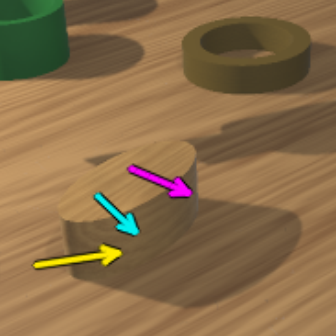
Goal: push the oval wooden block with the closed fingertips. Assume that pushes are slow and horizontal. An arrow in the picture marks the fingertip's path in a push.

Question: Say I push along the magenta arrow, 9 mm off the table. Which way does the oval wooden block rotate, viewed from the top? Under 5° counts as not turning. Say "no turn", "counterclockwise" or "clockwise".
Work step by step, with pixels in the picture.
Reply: The push goes from (131, 168) to (187, 192).
In the picture, it goes mostly right.
The center of mass is at (132, 207). Projected to the push's height, it's at (133, 222).
The push's line passes above the center of mass.
Pushing right, above the center of mass, turns it clockwise.
Answer: clockwise
